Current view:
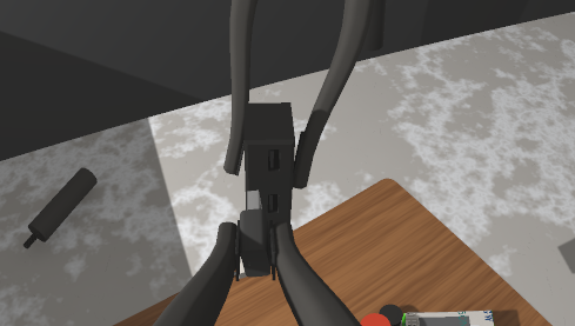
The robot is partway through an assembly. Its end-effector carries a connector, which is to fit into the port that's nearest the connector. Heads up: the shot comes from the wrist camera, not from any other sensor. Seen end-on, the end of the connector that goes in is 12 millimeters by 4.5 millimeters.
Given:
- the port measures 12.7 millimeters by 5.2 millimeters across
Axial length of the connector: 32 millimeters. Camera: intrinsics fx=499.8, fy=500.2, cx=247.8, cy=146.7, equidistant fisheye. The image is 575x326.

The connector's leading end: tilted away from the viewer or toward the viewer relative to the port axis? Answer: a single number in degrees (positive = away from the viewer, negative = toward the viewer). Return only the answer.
0.0

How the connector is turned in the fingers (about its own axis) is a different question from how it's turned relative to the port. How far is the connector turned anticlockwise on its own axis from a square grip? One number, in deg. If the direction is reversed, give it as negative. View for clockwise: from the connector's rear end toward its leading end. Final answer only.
7.7

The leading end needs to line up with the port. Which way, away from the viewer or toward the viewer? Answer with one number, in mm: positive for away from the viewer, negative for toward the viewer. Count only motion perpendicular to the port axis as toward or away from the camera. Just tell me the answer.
1.5

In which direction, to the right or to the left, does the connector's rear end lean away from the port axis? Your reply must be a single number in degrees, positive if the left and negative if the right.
0.0

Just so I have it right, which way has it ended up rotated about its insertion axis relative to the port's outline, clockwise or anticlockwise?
Anticlockwise

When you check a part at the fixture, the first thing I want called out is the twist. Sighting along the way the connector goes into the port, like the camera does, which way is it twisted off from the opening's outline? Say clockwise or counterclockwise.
counterclockwise

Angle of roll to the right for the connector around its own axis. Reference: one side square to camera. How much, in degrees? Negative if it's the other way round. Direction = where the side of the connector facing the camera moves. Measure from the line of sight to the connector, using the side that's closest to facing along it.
-7.6

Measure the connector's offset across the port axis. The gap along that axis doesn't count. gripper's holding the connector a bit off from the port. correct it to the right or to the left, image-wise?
to the right
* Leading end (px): [255, 201]
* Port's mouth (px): [274, 160]
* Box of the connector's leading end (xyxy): [247, 189, 262, 211]
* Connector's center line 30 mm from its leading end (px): [255, 259]
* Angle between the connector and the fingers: 25.3°
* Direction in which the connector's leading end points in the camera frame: [0.00, -0.62, 0.78]
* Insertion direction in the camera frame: [0.00, -0.62, 0.78]
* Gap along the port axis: 26.4 mm
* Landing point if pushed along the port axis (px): [254, 158]
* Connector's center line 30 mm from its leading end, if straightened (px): [255, 259]
